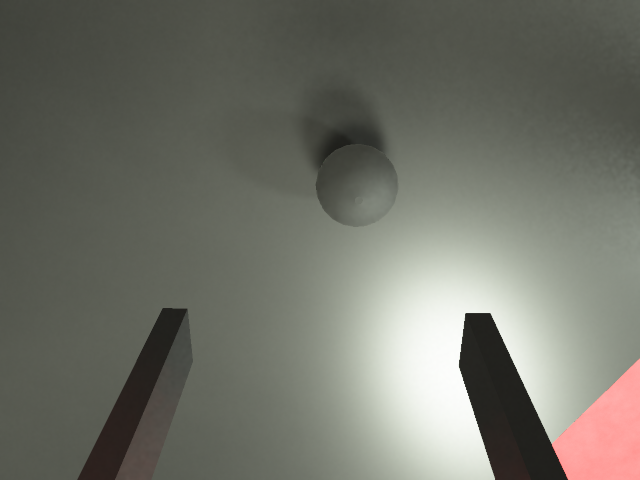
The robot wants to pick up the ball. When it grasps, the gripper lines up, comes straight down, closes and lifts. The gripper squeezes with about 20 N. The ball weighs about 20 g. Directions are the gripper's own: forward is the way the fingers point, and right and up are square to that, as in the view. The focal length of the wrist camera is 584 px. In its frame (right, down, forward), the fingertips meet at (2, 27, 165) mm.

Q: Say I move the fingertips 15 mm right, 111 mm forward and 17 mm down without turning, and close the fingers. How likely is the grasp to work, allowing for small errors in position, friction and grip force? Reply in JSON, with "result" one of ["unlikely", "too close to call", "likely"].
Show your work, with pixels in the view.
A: Open fingertips: (277, 229) and (440, 232)
Their height above the table: 41 mm
Way in: clear.
Between the pads: nothing. They close 2 mm short of it.
Answer: {"result": "unlikely"}
